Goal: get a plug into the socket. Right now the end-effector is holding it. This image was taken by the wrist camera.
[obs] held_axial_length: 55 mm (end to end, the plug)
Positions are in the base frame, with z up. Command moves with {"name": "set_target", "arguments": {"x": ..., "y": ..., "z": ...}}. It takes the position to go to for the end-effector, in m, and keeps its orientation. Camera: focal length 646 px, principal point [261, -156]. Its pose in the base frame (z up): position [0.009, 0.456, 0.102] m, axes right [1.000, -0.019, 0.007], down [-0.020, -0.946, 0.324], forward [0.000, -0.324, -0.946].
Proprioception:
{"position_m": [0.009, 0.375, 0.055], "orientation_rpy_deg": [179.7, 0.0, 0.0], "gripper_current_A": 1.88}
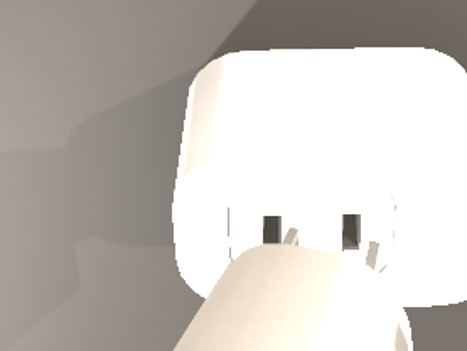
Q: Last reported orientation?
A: [179.7, 0.0, 0.0]
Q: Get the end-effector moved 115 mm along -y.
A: {"name": "set_target", "arguments": {"x": 0.009, "y": 0.260, "z": 0.055}}
